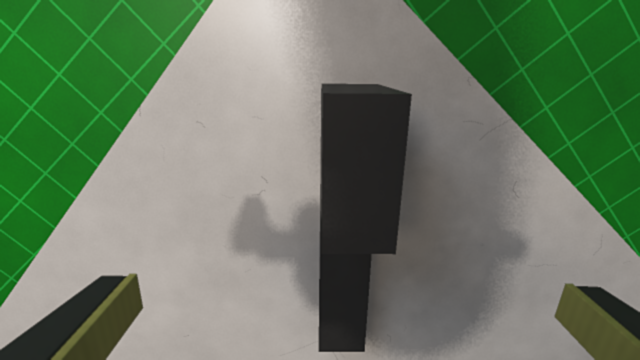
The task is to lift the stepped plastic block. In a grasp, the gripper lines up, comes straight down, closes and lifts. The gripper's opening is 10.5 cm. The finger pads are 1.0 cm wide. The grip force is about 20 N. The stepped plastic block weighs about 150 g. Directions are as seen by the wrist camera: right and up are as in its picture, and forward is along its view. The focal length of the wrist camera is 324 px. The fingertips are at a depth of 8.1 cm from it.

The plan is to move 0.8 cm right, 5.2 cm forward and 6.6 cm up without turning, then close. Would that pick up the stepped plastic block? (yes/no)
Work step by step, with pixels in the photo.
Open fingertips: (231, 86) and (485, 94)
Their height above the table: 3.7 cm
Way in: clear.
The fingers overlap it by 2.8 cm from their tips.
Width at the pads: 2.9 cm
Once gripped, the pads press on it head-on.
Weight: about 150 g
Center of mass: (349, 199), 5.4 cm horizontally from the middle of where it's gripped
The pads can hold that.
Answer: yes

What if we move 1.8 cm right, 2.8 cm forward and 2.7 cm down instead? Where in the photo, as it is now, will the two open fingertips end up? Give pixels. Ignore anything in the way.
(241, 341) and (549, 347)

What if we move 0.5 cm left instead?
(122, 290) and (539, 299)

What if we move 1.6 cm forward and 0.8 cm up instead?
(170, 244) and (519, 252)

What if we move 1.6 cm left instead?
(76, 290) and (494, 299)

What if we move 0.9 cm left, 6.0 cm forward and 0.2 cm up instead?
(195, 237) and (437, 243)

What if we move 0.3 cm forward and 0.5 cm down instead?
(147, 304) and (550, 313)

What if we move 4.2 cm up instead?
(141, 119) and (558, 132)
